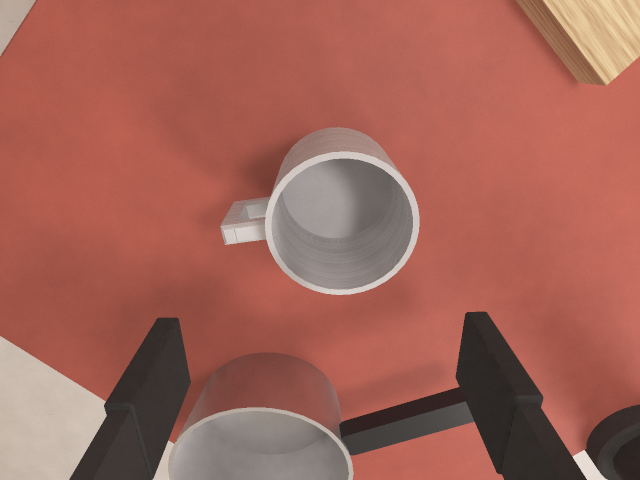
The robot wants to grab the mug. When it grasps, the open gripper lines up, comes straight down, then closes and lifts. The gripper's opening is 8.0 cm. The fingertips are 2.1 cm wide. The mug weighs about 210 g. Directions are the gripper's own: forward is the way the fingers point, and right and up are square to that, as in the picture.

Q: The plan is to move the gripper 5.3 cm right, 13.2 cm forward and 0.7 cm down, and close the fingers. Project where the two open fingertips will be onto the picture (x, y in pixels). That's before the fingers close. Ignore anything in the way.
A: (342, 213) and (476, 210)

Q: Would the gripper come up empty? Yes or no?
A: No
